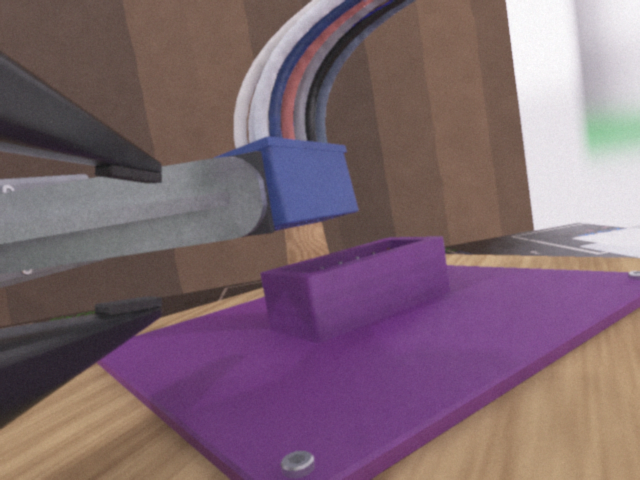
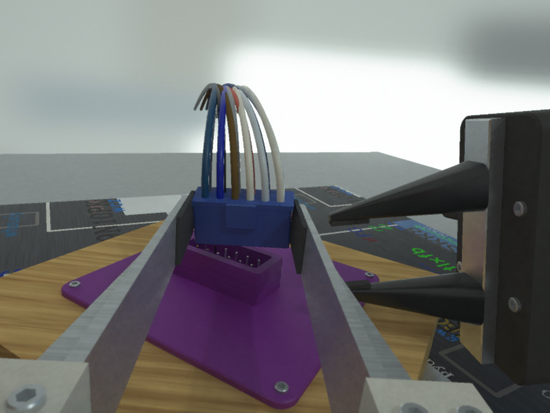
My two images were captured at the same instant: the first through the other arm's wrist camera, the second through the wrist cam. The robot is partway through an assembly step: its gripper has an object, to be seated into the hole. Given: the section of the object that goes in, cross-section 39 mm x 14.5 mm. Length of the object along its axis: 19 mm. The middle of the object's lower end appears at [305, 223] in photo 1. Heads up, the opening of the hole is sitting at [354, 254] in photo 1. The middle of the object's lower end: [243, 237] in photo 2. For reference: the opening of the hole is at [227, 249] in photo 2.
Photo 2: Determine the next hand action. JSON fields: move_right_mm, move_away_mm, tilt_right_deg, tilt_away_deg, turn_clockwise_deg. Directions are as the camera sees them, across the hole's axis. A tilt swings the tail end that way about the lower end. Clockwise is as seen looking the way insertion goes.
{"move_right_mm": -6.6, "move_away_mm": 9.5, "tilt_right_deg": 4, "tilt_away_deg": 7, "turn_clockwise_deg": 27}
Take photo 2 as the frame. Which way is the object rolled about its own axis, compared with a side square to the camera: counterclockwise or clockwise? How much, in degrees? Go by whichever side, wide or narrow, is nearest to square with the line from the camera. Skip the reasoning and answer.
clockwise, 7.2 degrees
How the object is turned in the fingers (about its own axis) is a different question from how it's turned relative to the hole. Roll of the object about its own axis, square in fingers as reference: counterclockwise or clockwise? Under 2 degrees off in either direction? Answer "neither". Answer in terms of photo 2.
clockwise
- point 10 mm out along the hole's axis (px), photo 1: [348, 216]
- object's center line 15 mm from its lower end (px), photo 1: [290, 166]
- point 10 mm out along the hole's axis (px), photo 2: [228, 229]
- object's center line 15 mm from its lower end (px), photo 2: [243, 205]
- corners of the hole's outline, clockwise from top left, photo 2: [183, 242], [203, 233], [273, 256], [255, 268]
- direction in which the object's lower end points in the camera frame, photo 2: [-0.03, 0.90, 0.43]
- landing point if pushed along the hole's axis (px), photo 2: [242, 259]
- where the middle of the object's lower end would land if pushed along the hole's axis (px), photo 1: [312, 262]
